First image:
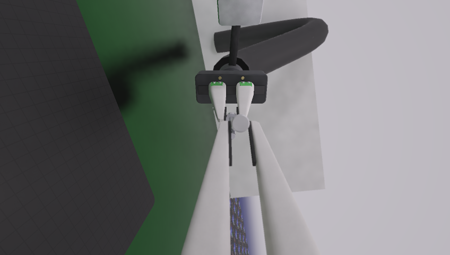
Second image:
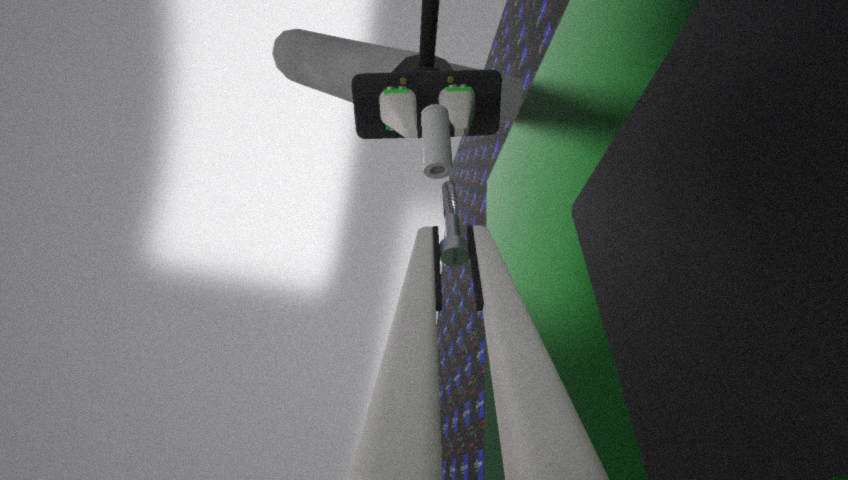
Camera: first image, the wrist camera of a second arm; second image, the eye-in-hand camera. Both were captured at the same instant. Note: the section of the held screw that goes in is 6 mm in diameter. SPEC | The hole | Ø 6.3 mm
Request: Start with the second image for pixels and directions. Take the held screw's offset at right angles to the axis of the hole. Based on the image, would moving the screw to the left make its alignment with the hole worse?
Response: No
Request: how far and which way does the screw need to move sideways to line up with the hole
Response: 3.9 mm left
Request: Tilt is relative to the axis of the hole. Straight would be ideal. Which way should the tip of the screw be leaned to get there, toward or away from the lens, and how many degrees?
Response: Toward the lens, 23.5°
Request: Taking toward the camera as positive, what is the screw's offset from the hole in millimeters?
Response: -10.9 mm
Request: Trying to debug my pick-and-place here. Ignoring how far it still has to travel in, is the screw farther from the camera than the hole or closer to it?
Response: Farther
